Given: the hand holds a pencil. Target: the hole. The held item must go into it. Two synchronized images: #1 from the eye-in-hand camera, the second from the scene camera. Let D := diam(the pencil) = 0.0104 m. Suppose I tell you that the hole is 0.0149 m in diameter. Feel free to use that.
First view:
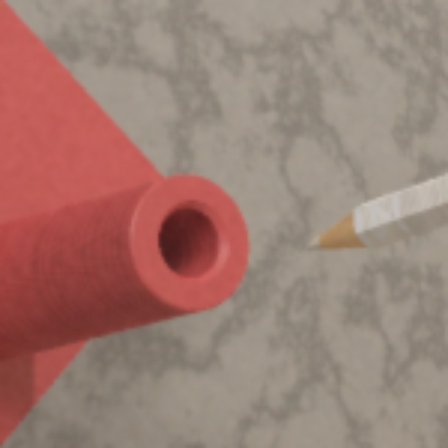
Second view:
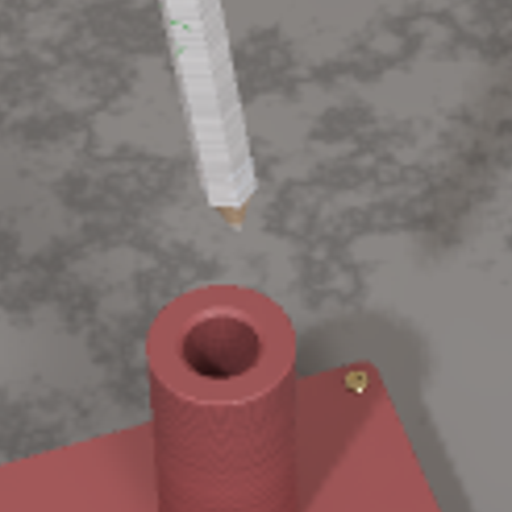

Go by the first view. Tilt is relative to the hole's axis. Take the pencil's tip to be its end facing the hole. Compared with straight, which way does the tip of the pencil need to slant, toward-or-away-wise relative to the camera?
Away from the camera

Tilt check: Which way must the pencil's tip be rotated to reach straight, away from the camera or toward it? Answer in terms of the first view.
The tip must be rotated 5° away from the camera.

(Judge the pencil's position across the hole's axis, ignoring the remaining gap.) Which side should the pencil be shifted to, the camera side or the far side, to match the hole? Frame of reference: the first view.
The far side, 2 mm.

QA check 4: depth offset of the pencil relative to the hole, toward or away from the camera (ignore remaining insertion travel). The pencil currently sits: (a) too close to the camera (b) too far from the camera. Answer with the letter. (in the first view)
a

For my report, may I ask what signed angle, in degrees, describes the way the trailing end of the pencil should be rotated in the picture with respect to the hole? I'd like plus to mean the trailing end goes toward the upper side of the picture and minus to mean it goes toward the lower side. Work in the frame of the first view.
-4°

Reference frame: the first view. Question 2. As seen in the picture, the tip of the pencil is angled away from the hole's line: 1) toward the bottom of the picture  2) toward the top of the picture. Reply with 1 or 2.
1
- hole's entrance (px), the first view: (195, 241)
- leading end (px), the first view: (309, 246)
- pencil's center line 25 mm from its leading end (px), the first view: (422, 207)
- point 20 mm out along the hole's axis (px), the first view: (278, 219)
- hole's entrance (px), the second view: (221, 343)
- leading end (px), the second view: (237, 229)
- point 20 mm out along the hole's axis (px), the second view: (218, 279)
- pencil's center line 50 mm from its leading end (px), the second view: (201, 59)
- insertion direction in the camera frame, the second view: [0.07, 0.49, 0.87]
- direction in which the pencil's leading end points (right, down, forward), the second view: [0.18, 0.44, 0.88]
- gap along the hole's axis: 27 mm
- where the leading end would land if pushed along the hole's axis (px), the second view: (240, 316)
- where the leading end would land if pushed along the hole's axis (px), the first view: (195, 276)

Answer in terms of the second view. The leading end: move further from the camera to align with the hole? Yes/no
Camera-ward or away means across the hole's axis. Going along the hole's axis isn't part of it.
no

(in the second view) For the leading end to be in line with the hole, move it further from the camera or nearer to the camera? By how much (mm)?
nearer, 6 mm
